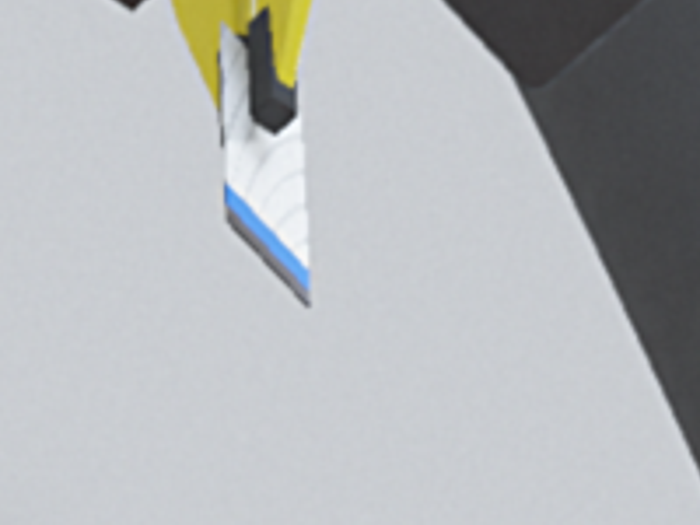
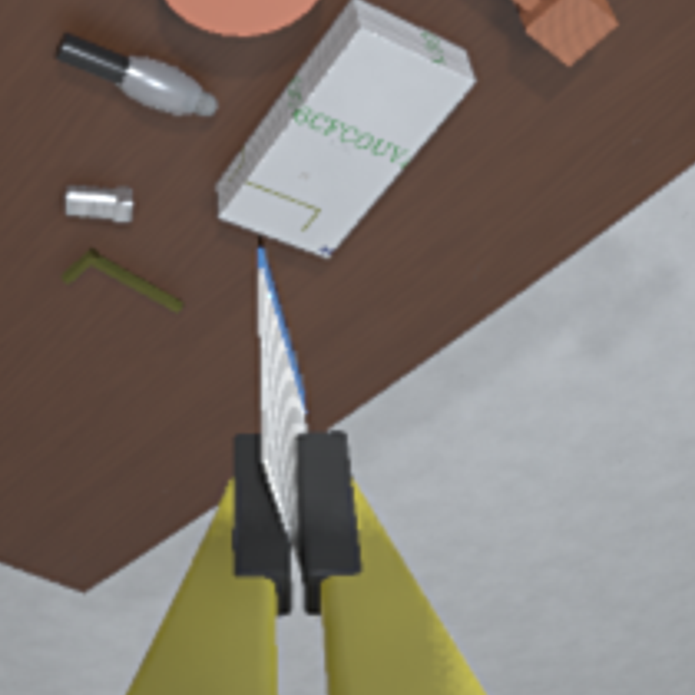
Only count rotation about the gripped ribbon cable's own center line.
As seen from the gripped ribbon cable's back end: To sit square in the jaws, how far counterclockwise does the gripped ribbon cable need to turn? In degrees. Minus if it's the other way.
-13
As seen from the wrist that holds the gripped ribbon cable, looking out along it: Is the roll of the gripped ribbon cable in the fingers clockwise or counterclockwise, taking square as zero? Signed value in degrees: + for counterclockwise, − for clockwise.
13
